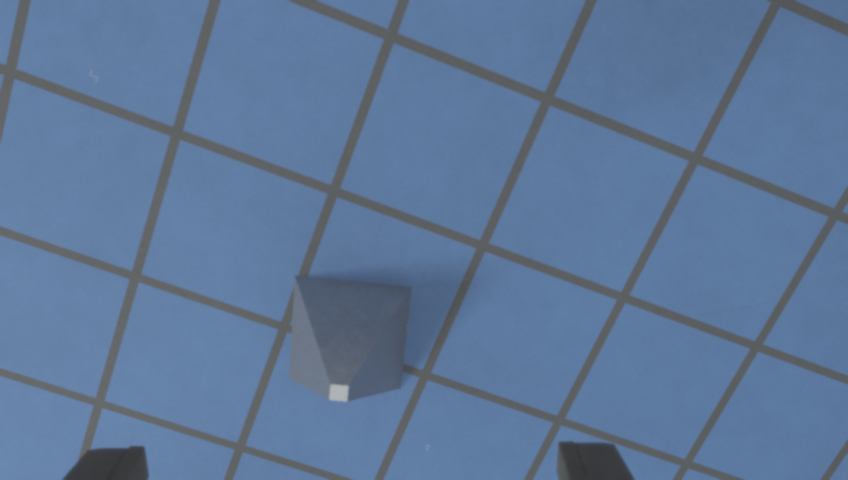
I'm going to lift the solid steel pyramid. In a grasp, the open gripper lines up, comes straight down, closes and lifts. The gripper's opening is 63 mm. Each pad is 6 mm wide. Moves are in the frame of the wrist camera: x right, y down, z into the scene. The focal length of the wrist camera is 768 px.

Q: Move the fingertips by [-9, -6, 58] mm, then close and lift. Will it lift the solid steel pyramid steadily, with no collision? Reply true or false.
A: true

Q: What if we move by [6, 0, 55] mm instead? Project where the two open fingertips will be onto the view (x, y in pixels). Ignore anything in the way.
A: [264, 390] and [543, 387]

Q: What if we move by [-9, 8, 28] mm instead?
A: [152, 461] and [481, 457]
